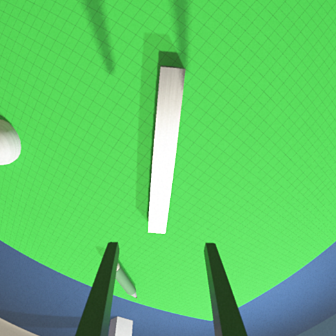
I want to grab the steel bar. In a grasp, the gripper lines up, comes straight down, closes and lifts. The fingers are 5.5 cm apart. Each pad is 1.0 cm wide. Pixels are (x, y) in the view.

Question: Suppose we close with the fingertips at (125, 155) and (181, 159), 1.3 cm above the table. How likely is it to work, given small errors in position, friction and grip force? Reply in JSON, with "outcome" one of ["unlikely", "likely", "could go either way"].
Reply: {"outcome": "could go either way"}
